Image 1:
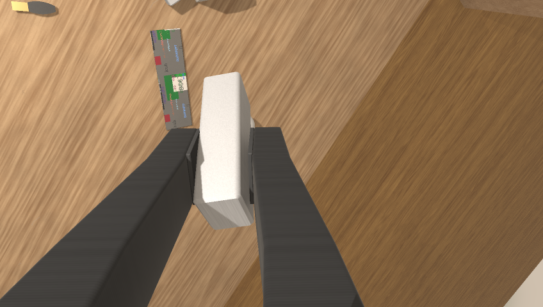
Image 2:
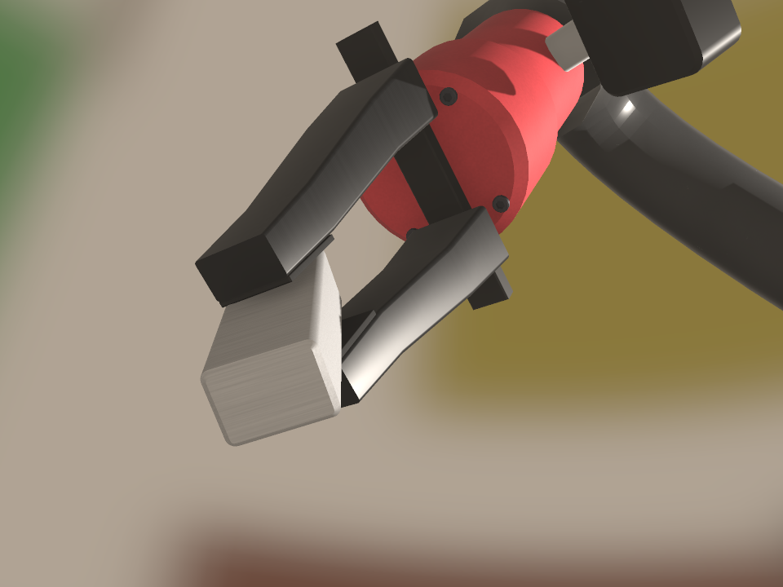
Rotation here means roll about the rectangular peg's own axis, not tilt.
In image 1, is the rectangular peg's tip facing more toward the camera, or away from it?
Away
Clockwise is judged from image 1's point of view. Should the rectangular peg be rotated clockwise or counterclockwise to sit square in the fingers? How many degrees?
Clockwise, 10°
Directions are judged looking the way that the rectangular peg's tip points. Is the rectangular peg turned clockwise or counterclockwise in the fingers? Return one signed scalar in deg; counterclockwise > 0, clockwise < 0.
10
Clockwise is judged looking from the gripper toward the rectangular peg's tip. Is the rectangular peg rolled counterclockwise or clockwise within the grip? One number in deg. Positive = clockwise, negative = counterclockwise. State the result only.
-10
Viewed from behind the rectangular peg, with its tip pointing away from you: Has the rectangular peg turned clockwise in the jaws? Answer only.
No
